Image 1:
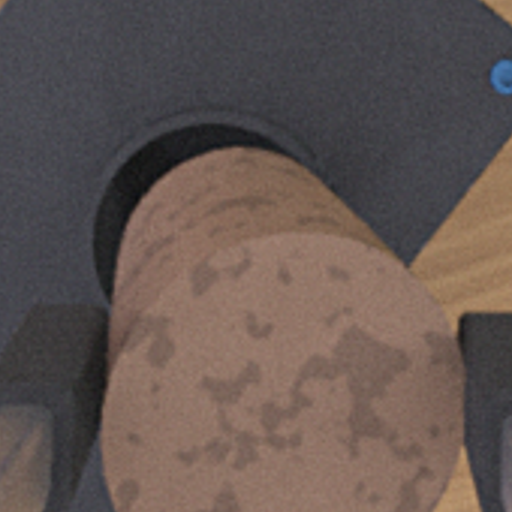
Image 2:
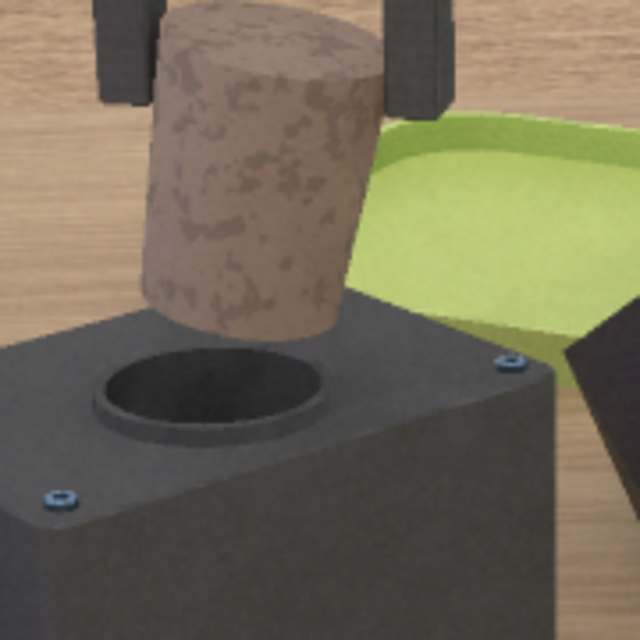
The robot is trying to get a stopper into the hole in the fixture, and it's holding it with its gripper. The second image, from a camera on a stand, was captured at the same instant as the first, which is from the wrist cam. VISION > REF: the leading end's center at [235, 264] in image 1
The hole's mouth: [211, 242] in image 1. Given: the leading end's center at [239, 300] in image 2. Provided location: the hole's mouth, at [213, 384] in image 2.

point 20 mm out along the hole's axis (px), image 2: [206, 244]
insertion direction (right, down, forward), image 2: [0.01, 0.92, 0.40]
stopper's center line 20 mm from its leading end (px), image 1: [261, 336]
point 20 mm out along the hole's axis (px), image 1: [195, 304]
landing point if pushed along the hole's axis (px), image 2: [242, 383]
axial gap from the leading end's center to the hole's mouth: 11.8 mm
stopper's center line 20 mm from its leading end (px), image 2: [260, 161]
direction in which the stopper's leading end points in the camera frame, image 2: [-0.17, 0.89, 0.43]
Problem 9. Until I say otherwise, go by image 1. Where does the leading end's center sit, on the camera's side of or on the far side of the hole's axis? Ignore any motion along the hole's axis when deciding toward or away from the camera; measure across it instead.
camera's side
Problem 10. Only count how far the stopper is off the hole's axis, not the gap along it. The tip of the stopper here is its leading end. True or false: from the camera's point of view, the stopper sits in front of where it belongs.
True
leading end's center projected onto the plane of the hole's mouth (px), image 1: [241, 231]
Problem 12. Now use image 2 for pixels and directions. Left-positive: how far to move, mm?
4.0 mm
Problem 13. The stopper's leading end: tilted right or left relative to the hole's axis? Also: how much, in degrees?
10.3° left
